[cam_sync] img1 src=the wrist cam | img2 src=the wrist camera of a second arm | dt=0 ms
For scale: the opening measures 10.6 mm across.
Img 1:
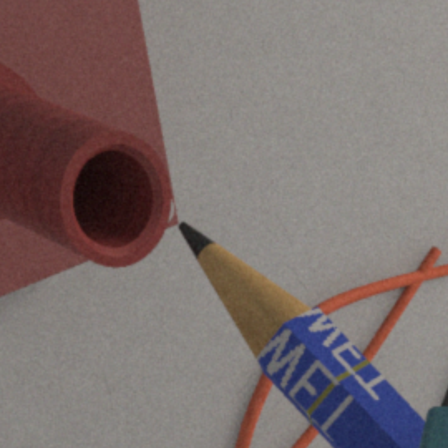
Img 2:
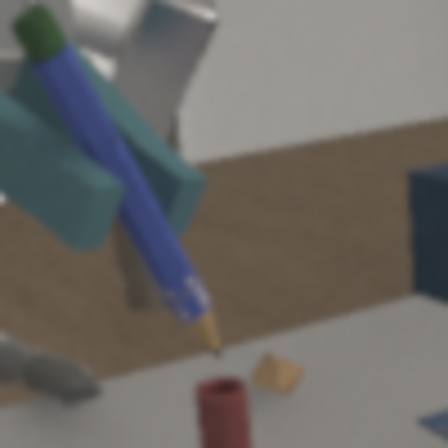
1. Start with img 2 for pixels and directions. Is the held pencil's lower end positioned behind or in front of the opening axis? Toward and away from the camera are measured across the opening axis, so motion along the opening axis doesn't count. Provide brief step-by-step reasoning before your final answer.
Img 2: leading end at (220, 358), opening at (220, 386)
Img 1: leading end at (181, 225), opening at (119, 202)
Let g be the gap along the axis, d the offset away from img 2's camera, and s the offset to the right in img 2
s ≈ 0.8 mm
In img 2 it looks 7.7 mm out along the axis: 0.93 g + 0.38 d = 7.7
In img 1 it looks 6.4 mm out along the axis: 0.65 g - 0.75 d + 0.16 s = 6.4
Solving: g = 8.6 mm, d = -0.9 mm
So: In front
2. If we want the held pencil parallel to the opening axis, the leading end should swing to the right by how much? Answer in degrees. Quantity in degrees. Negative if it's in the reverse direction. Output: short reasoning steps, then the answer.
Leading end at (220, 358)
50 mm back along its center line: (140, 214)
If it were straight, that would be at (201, 177)
The difference has a component of 63.3 px to the left
At about 3.94 px/mm, that's 63.3 / 3.94 = 16.1 mm
Its rear end leans asin(16.1 / 50) = 19° that way, so its leading end points to the right
So: -19
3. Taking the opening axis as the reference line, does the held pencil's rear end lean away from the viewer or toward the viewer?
Toward
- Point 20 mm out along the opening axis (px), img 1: (249, 261)
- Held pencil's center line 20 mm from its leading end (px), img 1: (303, 355)
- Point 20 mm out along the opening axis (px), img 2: (213, 317)
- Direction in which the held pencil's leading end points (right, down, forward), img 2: [0.44, 0.76, 0.48]
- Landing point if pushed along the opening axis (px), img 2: (223, 387)
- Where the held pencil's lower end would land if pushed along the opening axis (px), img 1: (128, 201)
